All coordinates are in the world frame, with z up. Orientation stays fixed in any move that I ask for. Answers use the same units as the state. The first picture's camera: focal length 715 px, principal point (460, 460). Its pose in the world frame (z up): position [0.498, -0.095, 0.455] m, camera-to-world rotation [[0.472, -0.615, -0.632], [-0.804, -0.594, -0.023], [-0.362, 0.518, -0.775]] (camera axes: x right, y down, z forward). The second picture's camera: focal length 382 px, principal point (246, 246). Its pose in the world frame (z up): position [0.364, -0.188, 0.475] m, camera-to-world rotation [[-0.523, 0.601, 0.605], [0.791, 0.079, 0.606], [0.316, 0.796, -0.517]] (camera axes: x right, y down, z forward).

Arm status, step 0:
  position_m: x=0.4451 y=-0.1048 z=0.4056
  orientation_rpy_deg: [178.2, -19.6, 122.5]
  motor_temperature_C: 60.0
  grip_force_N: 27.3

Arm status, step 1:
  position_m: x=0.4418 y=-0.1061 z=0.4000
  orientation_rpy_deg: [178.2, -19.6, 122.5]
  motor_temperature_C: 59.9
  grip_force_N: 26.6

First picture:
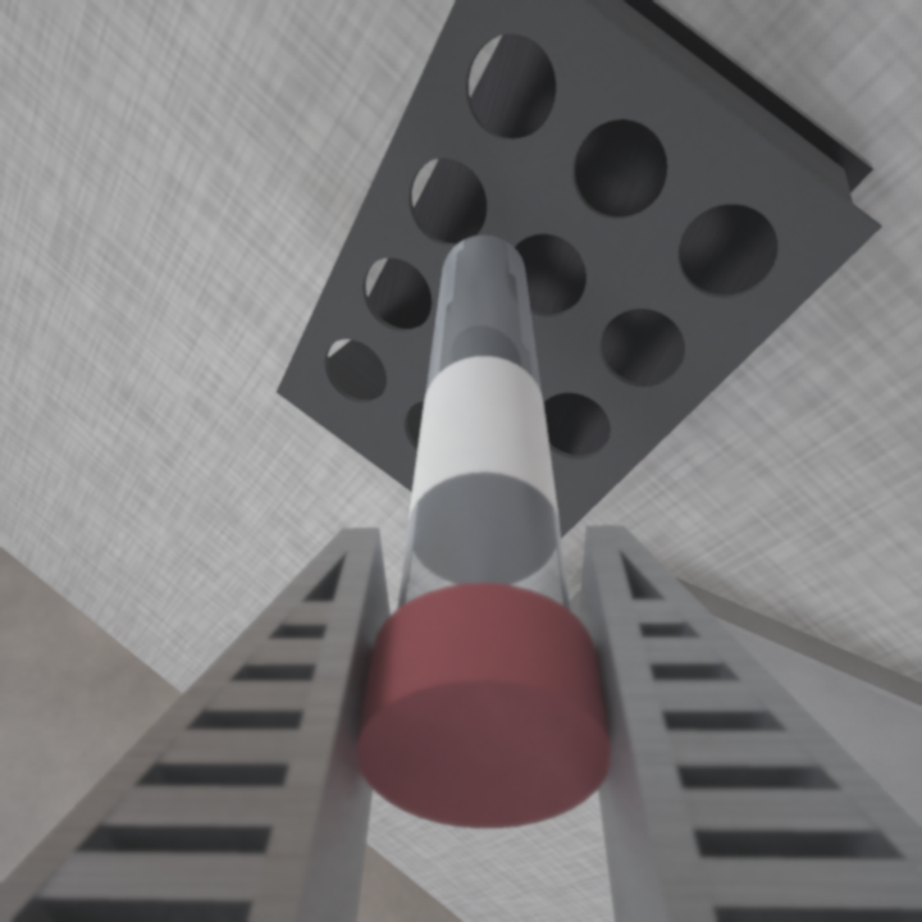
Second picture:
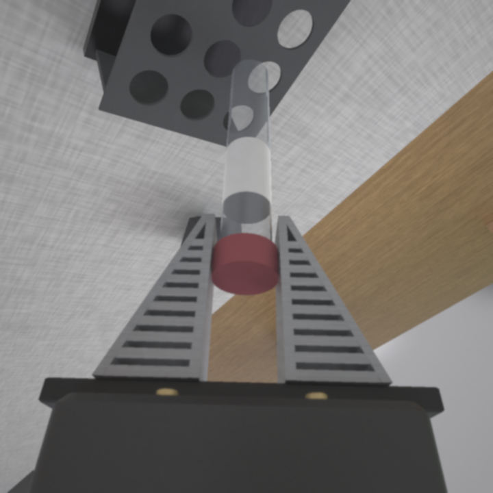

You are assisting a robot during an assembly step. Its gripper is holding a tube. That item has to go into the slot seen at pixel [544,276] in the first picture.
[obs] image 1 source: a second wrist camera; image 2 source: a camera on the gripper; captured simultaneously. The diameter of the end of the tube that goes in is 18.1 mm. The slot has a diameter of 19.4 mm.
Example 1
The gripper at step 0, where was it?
x=0.4451 y=-0.1048 z=0.4056
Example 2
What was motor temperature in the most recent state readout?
59.9 C
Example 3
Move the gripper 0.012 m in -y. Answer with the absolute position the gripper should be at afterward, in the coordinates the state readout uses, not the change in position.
x=0.4418 y=-0.1181 z=0.4000
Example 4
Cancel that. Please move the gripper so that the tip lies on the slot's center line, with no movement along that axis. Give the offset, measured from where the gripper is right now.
x=0.0029 y=-0.0107 z=0.0000
